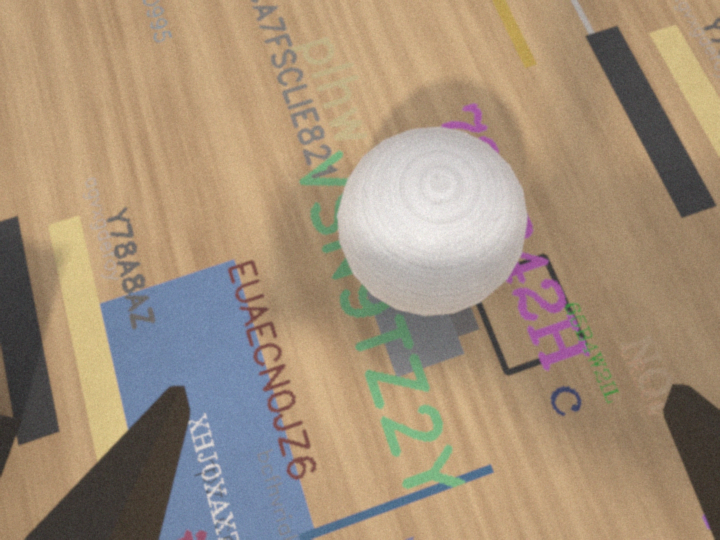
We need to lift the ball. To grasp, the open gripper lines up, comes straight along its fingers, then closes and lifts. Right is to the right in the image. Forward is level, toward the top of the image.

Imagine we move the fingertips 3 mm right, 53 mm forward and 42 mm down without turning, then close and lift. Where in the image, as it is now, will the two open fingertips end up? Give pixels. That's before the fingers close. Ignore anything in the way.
(254, 225) and (584, 223)

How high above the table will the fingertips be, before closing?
35 mm

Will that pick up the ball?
Yes

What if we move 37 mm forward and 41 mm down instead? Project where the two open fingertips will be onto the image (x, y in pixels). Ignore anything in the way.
(240, 275) and (581, 272)
